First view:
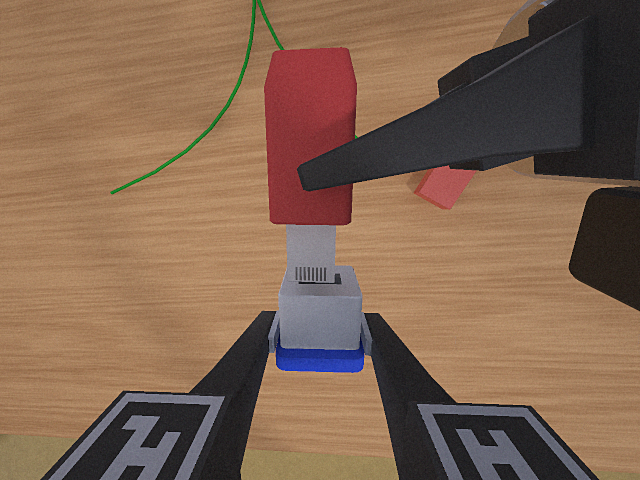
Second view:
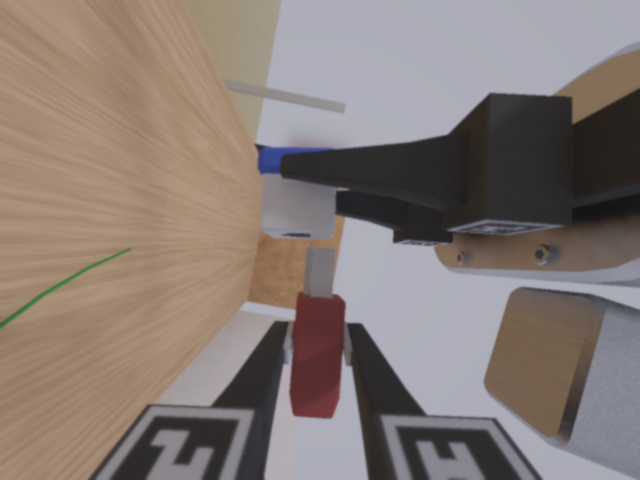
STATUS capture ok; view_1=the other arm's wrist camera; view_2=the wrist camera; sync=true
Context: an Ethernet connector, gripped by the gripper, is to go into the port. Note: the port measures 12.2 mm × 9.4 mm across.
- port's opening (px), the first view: [320, 278]
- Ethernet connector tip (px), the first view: [311, 277]
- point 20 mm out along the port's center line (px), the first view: [320, 210]
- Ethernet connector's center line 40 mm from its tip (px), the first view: [312, 105]
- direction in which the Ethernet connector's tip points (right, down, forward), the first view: [0.00, 0.97, 0.26]
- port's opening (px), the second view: [299, 235]
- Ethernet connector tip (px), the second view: [323, 249]
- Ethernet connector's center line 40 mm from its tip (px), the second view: [314, 376]
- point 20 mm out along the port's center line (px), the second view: [297, 298]
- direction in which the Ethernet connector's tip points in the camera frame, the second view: [0.08, -0.99, 0.08]
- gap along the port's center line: 4.0 mm
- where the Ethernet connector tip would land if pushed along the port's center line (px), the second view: [323, 236]
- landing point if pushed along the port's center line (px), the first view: [311, 291]
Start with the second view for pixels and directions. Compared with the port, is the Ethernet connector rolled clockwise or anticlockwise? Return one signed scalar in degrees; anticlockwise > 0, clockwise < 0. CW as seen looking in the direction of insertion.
-3
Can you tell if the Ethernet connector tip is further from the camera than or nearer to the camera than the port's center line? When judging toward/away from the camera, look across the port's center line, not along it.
further
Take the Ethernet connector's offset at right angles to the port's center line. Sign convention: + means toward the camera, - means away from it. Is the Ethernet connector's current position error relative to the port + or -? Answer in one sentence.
The error is -.
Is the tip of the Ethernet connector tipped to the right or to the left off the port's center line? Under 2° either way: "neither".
right
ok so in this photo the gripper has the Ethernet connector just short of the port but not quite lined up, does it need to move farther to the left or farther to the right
farther to the left
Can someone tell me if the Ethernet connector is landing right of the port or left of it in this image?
It's landing right of it.
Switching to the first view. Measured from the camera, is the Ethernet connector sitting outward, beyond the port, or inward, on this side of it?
Inward
